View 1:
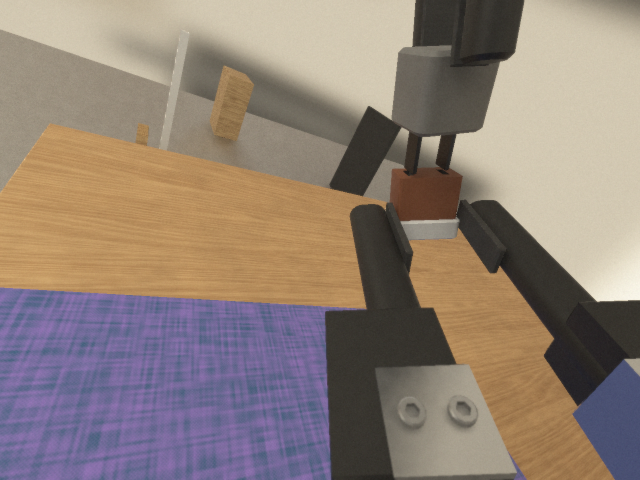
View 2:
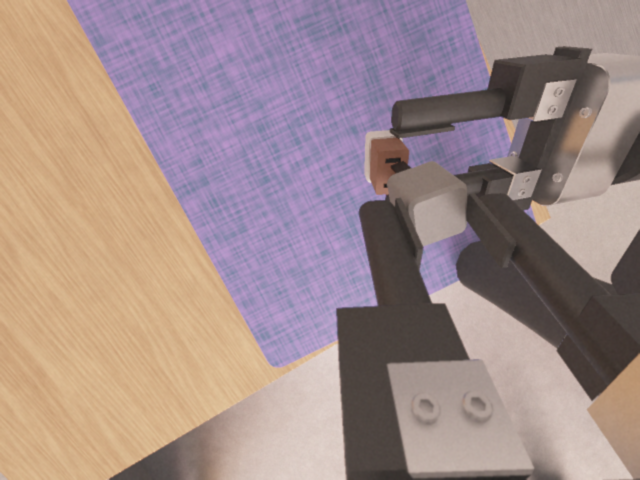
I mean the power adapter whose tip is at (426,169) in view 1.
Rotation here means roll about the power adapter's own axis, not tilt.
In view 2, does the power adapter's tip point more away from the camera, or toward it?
away
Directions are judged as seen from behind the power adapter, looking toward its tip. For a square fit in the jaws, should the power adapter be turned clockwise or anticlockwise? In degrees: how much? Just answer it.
13 deg clockwise
